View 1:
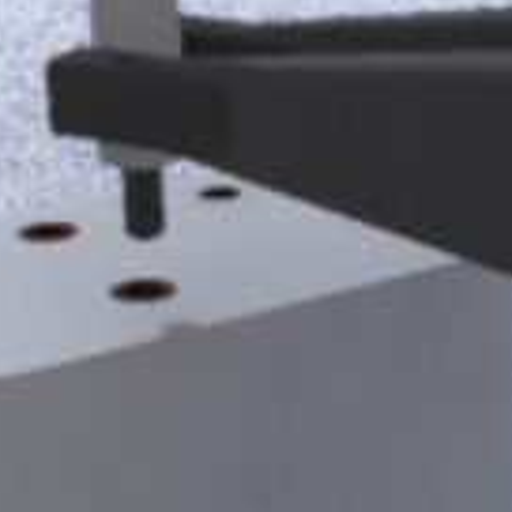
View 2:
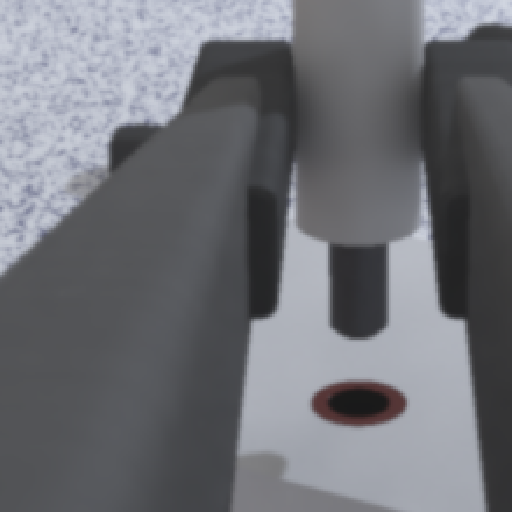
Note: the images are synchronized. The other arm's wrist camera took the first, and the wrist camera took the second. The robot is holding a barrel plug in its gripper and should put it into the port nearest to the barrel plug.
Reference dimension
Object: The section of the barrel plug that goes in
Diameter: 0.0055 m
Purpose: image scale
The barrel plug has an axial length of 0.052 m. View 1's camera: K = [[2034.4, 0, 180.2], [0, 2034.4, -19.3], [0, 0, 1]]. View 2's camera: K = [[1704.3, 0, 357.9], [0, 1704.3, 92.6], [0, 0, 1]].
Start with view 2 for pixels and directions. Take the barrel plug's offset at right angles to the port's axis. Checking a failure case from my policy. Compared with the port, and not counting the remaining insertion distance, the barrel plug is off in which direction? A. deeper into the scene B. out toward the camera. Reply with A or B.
B

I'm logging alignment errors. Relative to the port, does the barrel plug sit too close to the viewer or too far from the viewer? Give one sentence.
It sits too close to the viewer.
